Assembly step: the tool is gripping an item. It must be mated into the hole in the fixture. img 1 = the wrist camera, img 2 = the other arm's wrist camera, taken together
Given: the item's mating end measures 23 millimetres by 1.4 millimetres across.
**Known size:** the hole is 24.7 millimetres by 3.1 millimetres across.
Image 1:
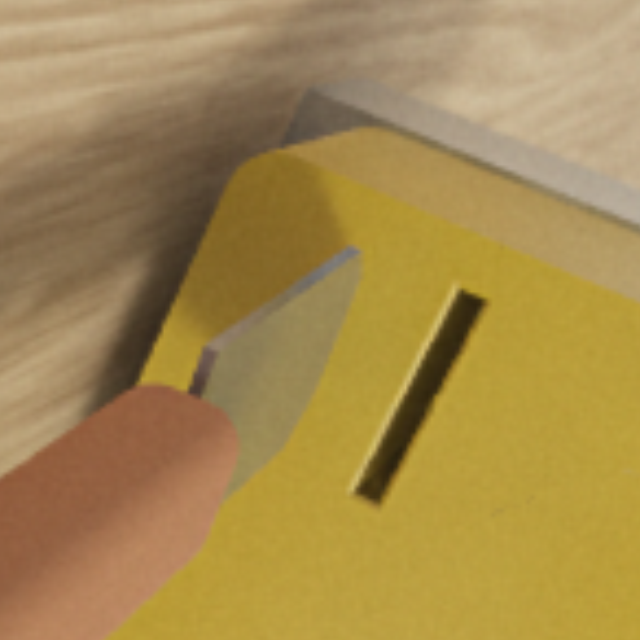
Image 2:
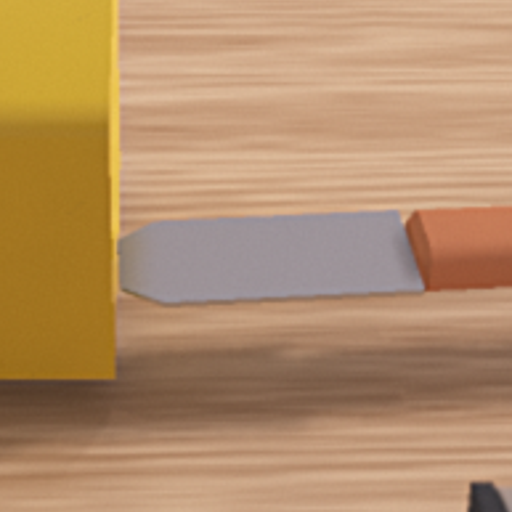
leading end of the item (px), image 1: (335, 334)
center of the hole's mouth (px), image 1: (416, 399)
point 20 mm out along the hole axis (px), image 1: (378, 433)
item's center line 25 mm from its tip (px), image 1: (269, 387)
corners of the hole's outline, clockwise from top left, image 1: (458, 288), (485, 300), (377, 505), (352, 493)
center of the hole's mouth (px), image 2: (114, 210)
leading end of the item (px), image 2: (118, 265)
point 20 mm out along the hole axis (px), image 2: (220, 209)
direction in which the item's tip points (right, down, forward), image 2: [-1.00, 0.04, -0.05]
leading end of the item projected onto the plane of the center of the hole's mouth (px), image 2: (115, 265)
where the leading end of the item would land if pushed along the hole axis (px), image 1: (336, 334)
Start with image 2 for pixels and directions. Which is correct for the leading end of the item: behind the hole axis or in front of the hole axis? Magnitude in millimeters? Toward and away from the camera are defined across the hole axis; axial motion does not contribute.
4.4 mm behind
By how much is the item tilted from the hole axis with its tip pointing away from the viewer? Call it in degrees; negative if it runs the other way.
-4
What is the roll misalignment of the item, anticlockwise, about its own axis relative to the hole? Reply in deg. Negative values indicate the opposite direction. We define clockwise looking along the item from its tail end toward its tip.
4
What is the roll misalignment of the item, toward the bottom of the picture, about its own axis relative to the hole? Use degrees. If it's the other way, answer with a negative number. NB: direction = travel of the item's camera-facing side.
4
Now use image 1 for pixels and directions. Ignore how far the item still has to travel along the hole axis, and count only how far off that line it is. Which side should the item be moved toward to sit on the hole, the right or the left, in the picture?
right
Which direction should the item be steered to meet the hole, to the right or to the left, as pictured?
It should be steered to the right.
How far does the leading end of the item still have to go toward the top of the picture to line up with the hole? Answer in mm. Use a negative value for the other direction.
-6.4
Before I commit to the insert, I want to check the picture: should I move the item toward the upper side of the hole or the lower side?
Move it toward the lower side in the picture.
